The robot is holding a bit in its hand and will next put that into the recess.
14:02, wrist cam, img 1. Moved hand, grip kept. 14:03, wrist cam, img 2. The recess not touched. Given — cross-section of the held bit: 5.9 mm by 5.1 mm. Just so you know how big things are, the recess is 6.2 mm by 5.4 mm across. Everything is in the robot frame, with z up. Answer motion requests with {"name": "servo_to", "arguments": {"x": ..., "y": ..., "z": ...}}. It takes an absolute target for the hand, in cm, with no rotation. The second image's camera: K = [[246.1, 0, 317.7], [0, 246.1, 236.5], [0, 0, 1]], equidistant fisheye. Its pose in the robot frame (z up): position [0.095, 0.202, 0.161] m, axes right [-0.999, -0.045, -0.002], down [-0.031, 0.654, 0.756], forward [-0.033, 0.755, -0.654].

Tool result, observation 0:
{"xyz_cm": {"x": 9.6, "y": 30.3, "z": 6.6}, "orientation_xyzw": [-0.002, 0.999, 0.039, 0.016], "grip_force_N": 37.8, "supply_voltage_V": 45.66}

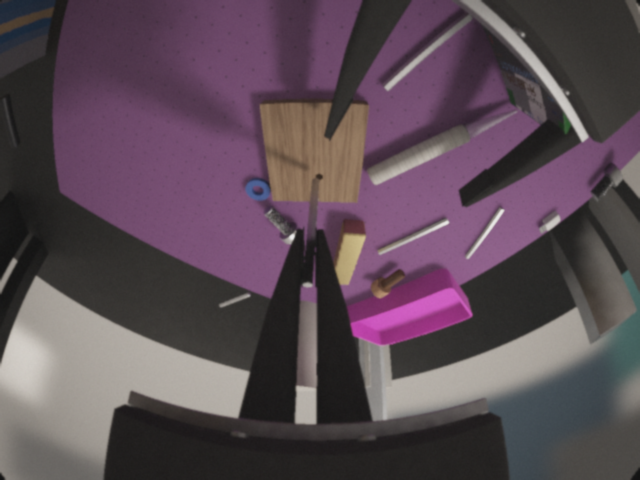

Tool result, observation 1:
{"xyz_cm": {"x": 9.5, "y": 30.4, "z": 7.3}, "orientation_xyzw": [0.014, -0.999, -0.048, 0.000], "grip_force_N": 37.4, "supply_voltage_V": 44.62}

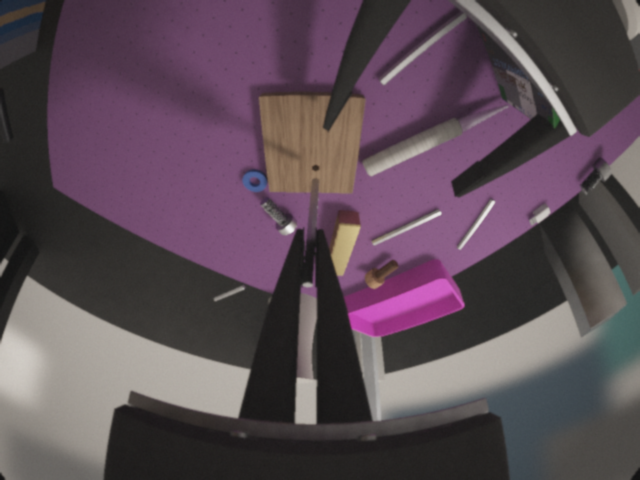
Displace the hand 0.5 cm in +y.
{"name": "servo_to", "arguments": {"x": 9.5, "y": 30.9, "z": 7.3}}
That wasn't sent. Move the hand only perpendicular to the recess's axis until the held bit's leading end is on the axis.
{"name": "servo_to", "arguments": {"x": 9.5, "y": 30.4, "z": 7.3}}
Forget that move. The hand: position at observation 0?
{"x": 9.6, "y": 30.3, "z": 6.6}
